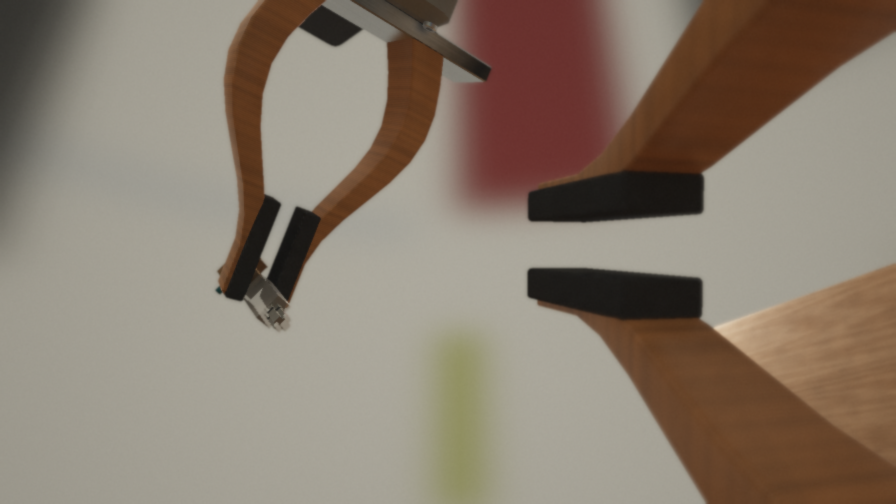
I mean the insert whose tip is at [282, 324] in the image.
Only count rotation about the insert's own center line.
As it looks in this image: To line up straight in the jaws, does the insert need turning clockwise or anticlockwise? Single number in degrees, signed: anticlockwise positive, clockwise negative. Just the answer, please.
+25
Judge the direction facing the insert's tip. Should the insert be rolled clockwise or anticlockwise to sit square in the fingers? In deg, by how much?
Anticlockwise, 25°
